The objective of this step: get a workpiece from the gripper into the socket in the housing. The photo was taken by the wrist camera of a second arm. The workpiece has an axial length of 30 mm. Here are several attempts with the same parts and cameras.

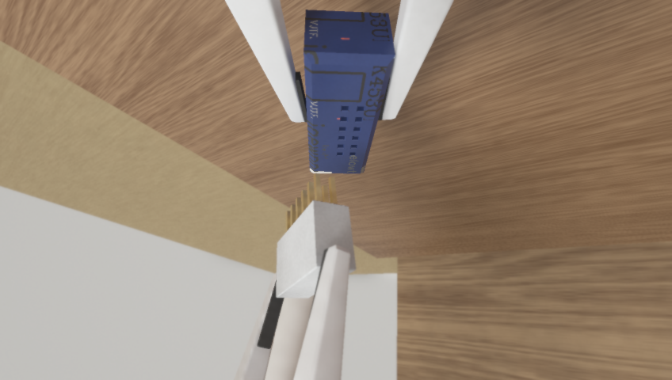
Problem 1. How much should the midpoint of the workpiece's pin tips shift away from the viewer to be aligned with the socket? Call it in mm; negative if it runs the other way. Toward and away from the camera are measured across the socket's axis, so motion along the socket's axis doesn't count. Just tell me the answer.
-5.9
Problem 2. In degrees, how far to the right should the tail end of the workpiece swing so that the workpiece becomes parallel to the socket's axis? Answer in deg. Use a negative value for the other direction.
-3.8
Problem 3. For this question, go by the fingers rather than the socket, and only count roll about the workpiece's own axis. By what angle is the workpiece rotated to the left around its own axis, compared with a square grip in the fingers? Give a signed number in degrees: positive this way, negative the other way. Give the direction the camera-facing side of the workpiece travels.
1.4
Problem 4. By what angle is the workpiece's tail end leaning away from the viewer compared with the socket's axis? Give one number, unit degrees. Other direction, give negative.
-4.7
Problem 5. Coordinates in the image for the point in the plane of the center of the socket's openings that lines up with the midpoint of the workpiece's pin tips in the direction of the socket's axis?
(309, 144)

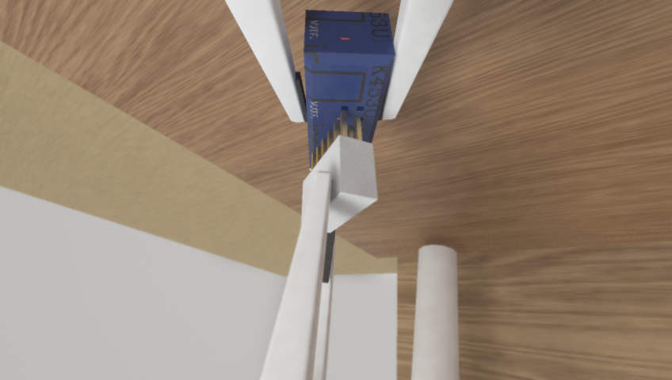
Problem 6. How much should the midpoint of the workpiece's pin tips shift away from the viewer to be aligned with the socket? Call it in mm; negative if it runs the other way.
0.6
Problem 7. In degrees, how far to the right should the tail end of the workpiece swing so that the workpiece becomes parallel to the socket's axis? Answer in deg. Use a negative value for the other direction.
0.1
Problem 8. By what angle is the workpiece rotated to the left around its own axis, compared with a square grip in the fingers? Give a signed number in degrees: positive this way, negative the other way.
-27.5
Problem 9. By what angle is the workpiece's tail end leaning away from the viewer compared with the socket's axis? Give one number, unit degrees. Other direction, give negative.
1.1
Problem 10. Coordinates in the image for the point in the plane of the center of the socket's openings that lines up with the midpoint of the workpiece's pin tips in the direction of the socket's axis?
(333, 133)

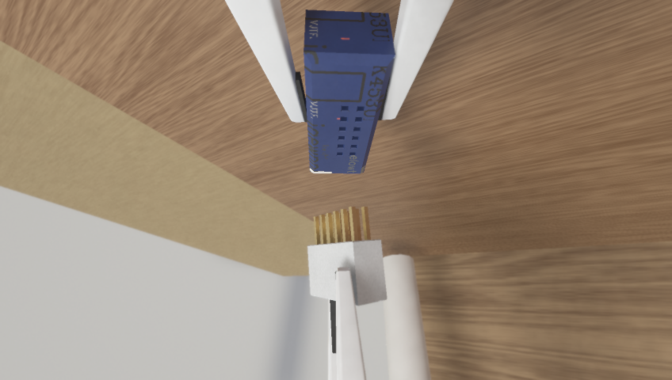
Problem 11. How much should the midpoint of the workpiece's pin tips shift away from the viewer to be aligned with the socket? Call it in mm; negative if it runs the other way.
-14.9
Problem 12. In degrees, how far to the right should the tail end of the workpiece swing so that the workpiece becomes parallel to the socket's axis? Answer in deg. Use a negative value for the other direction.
-2.9
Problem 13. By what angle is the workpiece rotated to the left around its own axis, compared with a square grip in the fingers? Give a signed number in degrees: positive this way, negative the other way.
-25.2
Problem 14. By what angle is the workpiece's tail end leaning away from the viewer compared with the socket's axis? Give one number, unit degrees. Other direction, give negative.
16.7
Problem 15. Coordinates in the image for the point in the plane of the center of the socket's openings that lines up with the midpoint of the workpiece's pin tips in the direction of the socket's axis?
(336, 157)

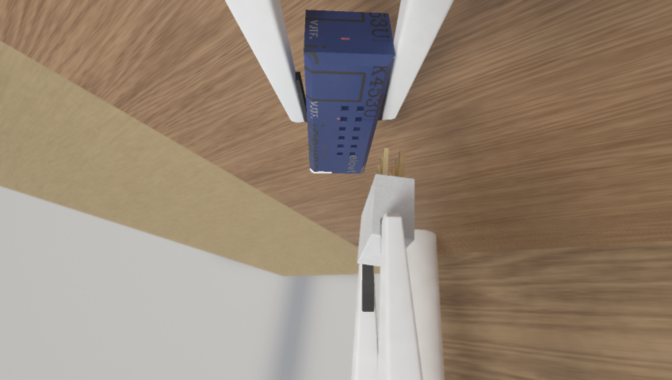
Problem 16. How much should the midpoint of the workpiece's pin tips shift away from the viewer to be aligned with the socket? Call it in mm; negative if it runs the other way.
-6.7
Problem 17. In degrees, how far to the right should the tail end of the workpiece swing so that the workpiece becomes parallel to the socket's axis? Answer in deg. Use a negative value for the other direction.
7.9
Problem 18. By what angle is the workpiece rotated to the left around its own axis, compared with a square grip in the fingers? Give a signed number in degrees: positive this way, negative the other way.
1.1
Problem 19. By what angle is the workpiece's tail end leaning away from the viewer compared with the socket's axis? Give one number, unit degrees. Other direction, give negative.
-1.5
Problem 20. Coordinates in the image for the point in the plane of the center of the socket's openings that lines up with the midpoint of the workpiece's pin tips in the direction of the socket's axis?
(382, 142)

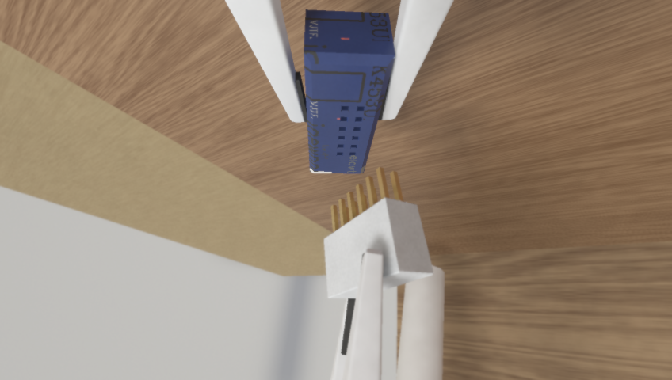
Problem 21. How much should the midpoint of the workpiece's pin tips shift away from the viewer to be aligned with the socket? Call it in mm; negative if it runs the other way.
0.8
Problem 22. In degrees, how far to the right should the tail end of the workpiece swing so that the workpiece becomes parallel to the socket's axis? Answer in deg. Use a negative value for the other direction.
-4.0
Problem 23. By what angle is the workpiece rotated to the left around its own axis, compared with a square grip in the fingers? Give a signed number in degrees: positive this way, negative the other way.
-28.5
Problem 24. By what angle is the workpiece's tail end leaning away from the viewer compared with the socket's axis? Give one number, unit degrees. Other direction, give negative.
-1.3
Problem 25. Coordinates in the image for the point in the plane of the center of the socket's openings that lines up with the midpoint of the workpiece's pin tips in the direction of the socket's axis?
(357, 132)

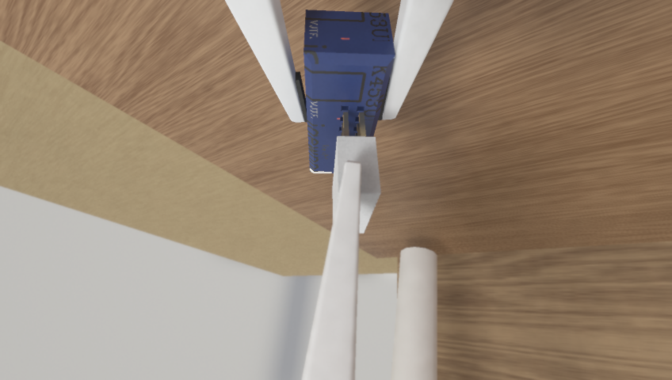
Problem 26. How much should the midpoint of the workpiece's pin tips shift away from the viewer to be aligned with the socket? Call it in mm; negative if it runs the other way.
0.0
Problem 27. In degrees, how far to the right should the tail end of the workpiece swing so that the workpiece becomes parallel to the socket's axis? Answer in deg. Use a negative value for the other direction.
0.0
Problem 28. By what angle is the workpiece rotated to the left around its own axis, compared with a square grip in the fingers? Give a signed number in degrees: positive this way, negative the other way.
0.0
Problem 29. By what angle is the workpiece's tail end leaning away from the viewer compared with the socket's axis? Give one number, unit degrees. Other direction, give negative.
0.0
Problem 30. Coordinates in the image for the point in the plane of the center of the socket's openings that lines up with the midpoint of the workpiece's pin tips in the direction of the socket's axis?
(349, 134)
